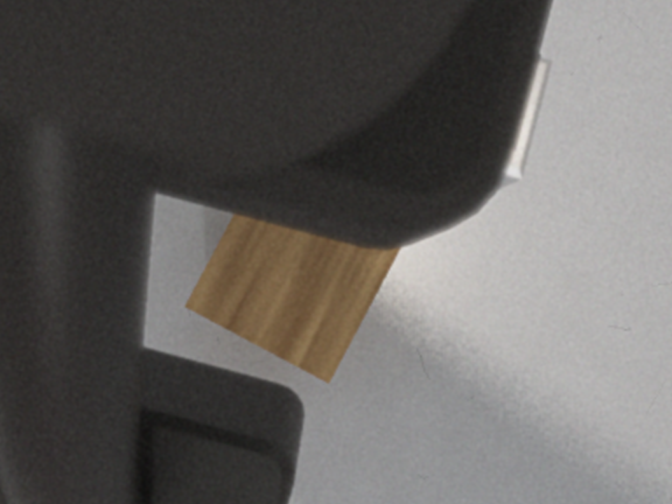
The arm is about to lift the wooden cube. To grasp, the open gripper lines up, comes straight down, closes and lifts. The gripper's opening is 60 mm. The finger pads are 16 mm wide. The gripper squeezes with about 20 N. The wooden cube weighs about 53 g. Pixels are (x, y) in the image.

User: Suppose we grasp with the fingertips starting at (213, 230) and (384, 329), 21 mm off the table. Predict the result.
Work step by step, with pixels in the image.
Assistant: Way in: clear.
The fingers overlap it by 24 mm from their tips.
Width at the pads: 44 mm
Once gripped, the pads press on it head-on.
Weight: about 53 g
Center of mass: (295, 274), 1 mm horizontally from the middle of where it's gripped
The pads can hold that.
Answer: It's held firmly, and lifts cleanly.
